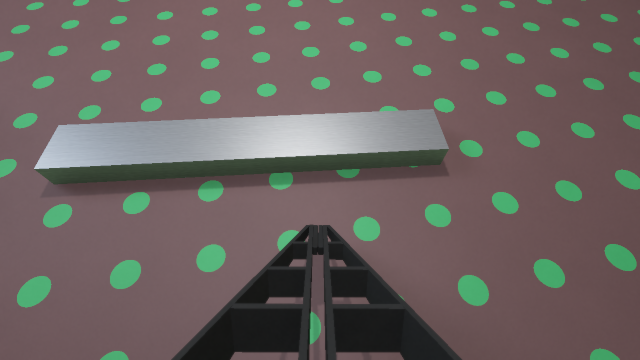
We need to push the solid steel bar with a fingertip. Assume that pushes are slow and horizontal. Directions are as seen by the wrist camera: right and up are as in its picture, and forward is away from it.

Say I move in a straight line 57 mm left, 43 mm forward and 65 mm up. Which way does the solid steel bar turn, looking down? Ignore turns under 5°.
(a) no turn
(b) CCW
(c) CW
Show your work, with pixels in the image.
The push goes from [318, 228] to [236, 124].
In the image, it goes mostly up.
The center of mass is at [251, 145]. Projected to the push's height, it's at [250, 141].
The push's line passes through the center of mass.
Pushing up, through the center of mass, slides it with almost no turn.
Answer: a

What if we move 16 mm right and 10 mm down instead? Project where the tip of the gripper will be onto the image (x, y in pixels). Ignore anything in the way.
[347, 246]

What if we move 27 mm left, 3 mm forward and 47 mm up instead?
[269, 143]

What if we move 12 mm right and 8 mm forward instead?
[339, 226]
